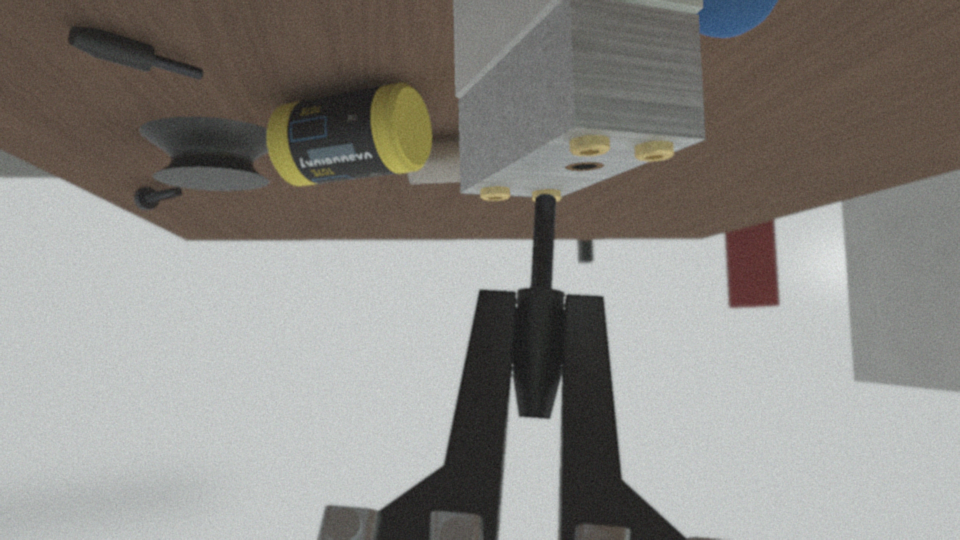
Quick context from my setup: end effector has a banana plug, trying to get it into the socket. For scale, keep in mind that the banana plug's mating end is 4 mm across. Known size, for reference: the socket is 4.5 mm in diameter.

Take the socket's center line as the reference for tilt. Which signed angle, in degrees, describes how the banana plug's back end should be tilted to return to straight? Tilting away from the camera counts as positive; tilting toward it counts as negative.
+8°
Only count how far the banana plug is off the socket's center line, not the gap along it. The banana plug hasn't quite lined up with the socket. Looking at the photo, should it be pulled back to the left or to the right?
It should be pulled back to the right.
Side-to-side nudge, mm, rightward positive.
7.1 mm
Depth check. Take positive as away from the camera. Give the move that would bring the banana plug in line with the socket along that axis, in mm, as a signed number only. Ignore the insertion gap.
-4.6
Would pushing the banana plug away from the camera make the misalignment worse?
Yes
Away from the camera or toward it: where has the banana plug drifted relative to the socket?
Away from it
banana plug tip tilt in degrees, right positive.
4
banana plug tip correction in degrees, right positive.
-4
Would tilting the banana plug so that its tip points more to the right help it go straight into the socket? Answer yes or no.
no
